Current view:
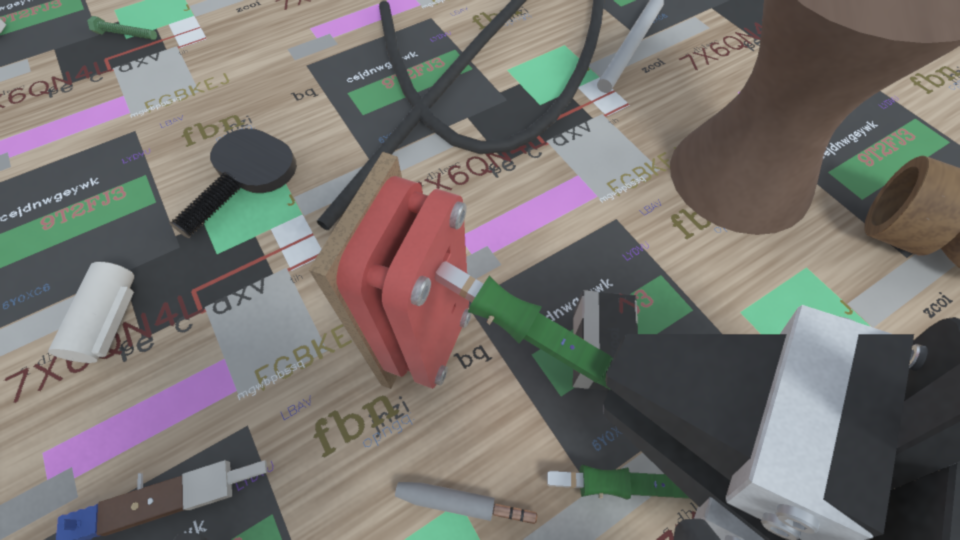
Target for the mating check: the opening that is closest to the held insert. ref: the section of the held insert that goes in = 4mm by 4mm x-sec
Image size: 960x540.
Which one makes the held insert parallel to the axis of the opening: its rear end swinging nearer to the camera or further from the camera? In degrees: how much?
6° nearer

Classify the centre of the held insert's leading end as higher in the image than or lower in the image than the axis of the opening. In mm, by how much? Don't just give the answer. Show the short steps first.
Tip at (438, 269), opening at (447, 256)
Gap along the axis ≈ 0.7 mm
Pushed straight in, it lands at (436, 269)
Its miss has a component of 15.4 px toward the bottom of the picture
Scale that way ≈ 4.05 px/mm
Offset = 15.4 / 4.05 = 3.8 mm
Answer: 3.8 mm lower

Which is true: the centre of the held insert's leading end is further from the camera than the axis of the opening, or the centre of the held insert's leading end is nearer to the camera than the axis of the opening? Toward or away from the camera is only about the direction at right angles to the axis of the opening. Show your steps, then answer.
Tip at (438, 269), opening at (447, 256)
Gap along the axis ≈ 0.7 mm
Pushed straight in, it lands at (436, 269)
Its miss has a component of 6.3 px nearer to the camera
Scale that way ≈ 1.03 px/mm
Offset = 6.3 / 1.03 = 6.1 mm
Answer: nearer

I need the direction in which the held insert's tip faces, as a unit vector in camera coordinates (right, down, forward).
[-0.85, -0.51, 0.08]

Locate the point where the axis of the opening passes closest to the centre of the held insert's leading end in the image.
(449, 257)

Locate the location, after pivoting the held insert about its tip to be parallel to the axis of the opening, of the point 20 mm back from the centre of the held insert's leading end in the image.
(517, 296)

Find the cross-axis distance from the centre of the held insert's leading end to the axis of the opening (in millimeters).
7.2
